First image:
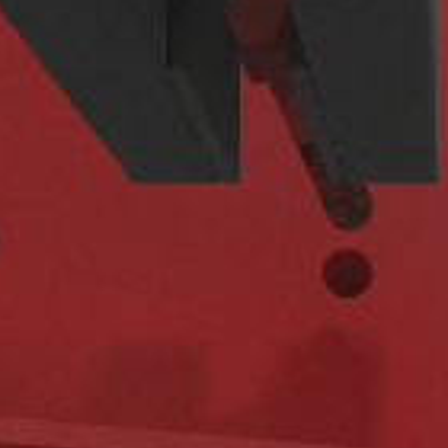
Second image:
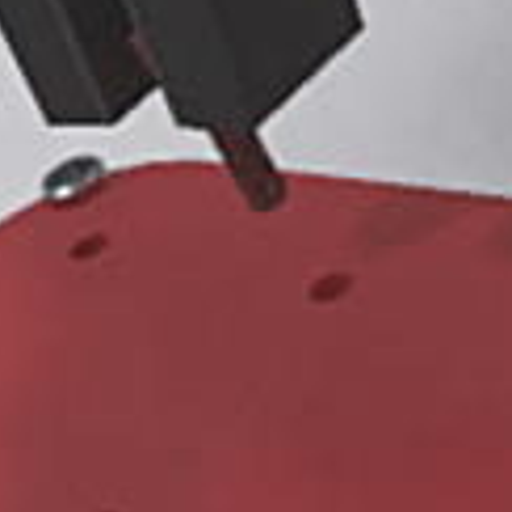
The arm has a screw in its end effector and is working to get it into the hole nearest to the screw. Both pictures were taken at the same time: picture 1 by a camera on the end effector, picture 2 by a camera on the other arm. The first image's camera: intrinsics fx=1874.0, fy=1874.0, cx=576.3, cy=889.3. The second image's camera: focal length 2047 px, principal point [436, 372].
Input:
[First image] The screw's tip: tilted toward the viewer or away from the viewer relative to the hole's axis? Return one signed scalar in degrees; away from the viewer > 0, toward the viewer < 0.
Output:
-16
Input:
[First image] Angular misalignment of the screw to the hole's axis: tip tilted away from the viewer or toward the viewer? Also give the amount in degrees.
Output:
toward, 16°
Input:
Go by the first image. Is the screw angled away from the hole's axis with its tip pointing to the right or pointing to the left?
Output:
right
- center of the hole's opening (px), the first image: [347, 273]
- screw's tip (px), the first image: [351, 212]
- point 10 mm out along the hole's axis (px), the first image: [327, 210]
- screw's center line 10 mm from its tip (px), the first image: [305, 104]
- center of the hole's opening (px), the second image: [330, 287]
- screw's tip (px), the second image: [268, 196]
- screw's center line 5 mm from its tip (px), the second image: [240, 147]
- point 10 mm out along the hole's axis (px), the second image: [278, 167]
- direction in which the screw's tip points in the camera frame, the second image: [0.30, 0.57, 0.77]
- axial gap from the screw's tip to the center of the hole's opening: 8 mm
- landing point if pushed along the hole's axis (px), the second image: [311, 292]
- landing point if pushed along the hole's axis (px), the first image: [366, 263]
